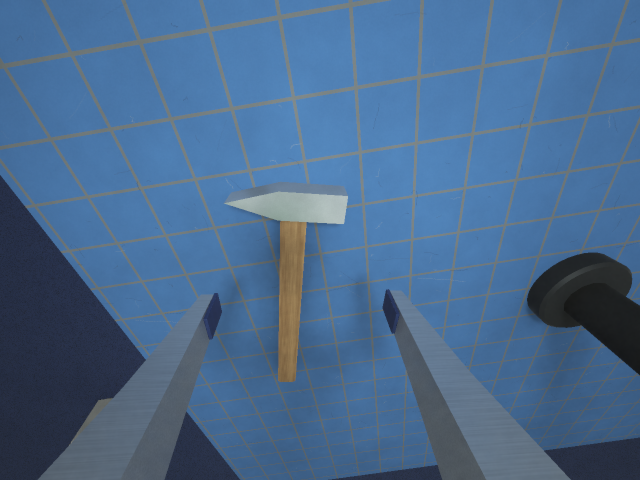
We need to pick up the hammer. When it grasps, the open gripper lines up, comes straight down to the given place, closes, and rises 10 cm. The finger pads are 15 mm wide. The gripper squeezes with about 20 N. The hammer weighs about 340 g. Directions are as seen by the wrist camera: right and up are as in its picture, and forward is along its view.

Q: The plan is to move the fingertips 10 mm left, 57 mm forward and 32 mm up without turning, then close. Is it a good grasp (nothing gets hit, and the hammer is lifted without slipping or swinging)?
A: No.

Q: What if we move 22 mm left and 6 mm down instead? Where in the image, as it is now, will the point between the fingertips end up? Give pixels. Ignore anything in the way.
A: [266, 310]
